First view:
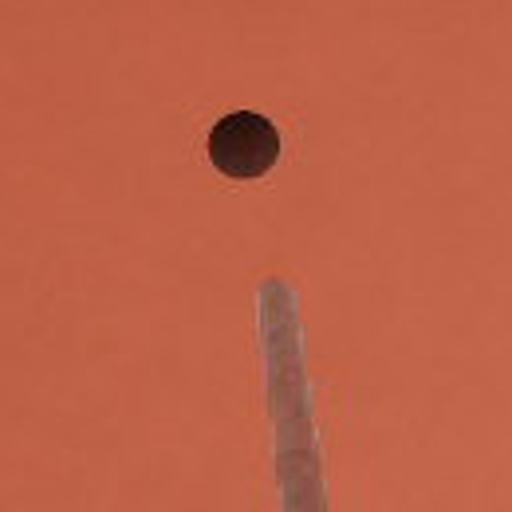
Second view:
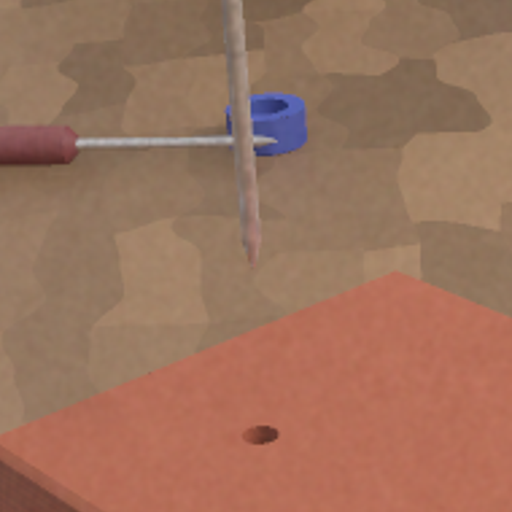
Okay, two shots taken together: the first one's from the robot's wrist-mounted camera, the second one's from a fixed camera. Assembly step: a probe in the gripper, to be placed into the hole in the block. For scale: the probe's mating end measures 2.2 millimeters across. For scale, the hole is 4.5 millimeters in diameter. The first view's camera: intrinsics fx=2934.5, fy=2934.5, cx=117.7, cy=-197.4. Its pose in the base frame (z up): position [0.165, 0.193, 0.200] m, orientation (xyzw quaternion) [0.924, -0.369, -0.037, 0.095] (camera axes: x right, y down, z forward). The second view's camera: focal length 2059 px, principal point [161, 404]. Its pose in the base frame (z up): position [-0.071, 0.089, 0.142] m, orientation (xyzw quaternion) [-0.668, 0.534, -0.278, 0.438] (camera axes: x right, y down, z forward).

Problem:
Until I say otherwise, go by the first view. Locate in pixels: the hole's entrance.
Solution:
[243, 145]

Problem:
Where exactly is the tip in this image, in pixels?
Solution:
[271, 278]

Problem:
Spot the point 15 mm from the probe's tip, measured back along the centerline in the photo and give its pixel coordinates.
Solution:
[286, 388]

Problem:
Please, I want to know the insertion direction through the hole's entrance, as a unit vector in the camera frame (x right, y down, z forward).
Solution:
[0.00, -0.20, 0.98]

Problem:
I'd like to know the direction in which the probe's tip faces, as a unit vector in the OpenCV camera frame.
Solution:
[0.00, -0.20, 0.98]

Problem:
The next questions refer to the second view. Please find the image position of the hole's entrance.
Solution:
[260, 435]

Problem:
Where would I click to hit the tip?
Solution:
[253, 268]

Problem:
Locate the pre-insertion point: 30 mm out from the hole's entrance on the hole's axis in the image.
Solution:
[240, 195]

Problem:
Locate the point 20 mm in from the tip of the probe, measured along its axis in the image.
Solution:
[239, 97]

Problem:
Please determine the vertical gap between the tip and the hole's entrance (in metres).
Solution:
0.0213

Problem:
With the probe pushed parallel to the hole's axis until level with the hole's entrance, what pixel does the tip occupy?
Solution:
[267, 435]

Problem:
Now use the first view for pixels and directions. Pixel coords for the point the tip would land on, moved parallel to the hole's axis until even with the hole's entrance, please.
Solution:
[253, 153]

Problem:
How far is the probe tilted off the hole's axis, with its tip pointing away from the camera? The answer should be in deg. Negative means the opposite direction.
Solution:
0

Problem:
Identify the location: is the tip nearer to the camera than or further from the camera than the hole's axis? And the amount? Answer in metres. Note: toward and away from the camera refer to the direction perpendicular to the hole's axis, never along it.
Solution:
0.0006 m further

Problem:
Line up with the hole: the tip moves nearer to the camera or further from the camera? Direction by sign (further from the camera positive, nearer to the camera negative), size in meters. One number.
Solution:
-0.0006

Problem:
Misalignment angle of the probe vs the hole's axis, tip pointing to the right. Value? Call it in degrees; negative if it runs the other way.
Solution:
0
